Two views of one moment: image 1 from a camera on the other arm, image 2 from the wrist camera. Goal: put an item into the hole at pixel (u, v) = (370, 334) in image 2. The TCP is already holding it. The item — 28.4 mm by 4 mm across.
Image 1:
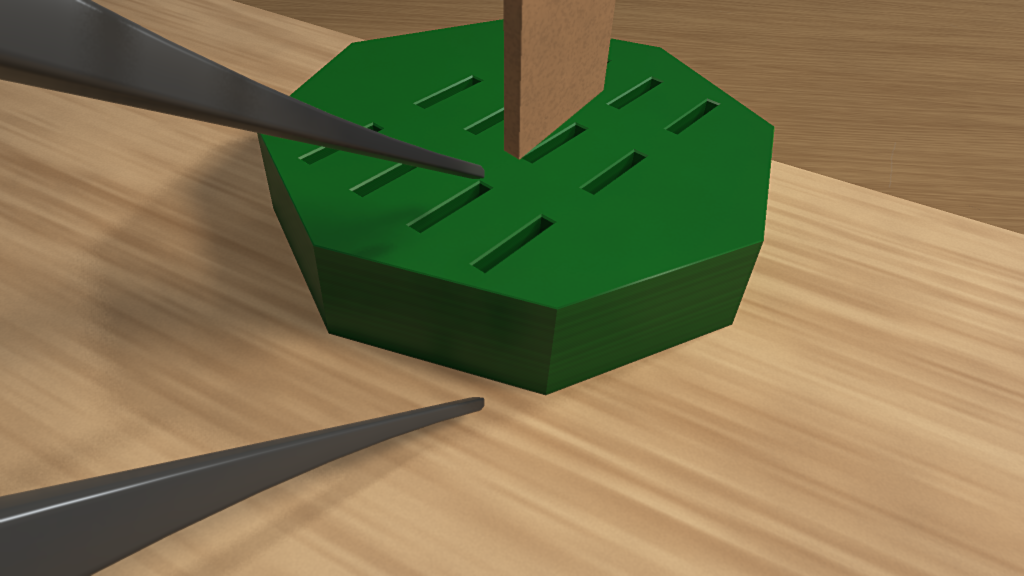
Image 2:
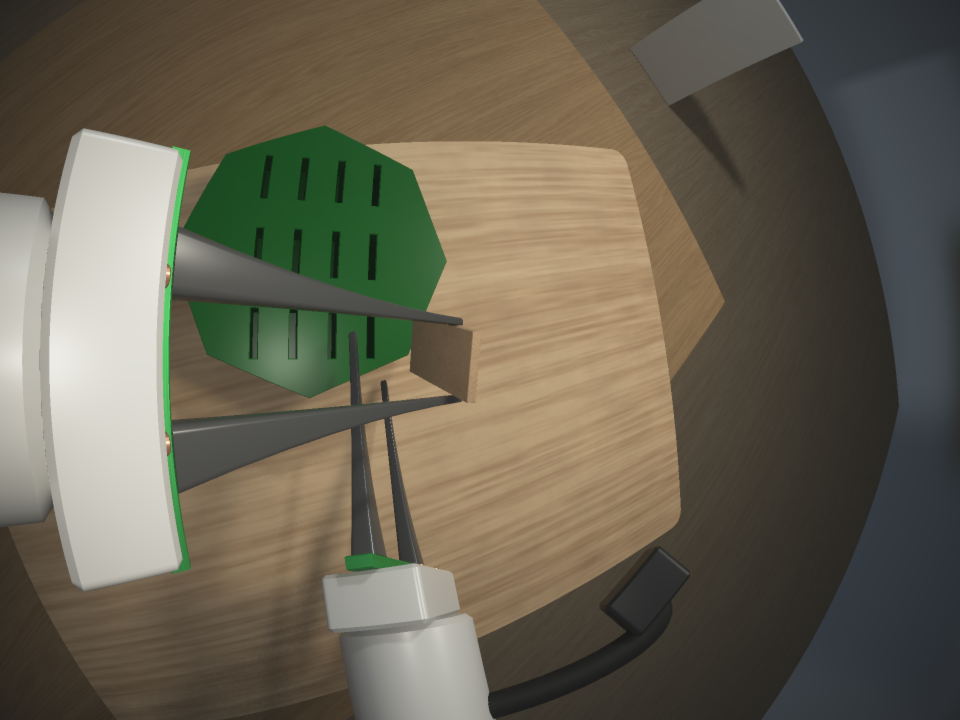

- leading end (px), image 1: (555, 119)
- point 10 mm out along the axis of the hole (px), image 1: (516, 212)
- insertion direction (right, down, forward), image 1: [-0.05, 0.73, 0.68]

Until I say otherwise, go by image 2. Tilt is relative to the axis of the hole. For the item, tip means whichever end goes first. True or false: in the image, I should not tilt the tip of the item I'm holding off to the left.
True

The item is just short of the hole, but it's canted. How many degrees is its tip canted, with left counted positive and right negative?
+5°
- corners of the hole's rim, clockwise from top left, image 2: (367, 310), (374, 310), (374, 358), (366, 358)

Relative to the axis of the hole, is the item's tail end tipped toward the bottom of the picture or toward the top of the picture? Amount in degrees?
10° down

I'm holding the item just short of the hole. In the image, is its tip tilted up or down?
Up
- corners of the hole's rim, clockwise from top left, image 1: (472, 263), (541, 215), (554, 221), (484, 271)
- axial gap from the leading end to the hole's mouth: 45.3 mm
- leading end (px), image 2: (414, 344)
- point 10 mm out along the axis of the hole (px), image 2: (373, 333)
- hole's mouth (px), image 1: (514, 242)
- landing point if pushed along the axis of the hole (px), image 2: (392, 346)

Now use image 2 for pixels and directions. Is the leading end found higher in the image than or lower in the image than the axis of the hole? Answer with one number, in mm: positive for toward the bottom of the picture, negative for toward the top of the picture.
7.1
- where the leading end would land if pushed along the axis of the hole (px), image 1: (538, 279)
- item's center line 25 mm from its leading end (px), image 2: (435, 352)
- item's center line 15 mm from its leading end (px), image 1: (559, 59)
